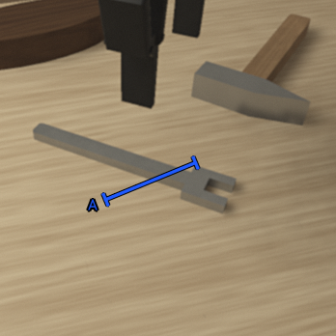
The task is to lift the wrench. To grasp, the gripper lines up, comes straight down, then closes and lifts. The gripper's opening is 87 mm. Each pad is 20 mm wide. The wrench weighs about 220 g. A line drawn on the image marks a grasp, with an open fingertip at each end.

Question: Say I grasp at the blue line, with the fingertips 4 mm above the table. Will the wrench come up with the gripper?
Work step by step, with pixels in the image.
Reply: Open fingertips: (105, 199) and (195, 162)
Way in: clear.
The fingers overlap it by 5 mm from their tips.
Width at the pads: 27 mm
Once gripped, the pads press on it head-on.
Weight: about 220 g
Center of mass: (134, 163), 32 mm horizontally from the middle of where it's gripped
The pads can hold that.
Answer: Yes
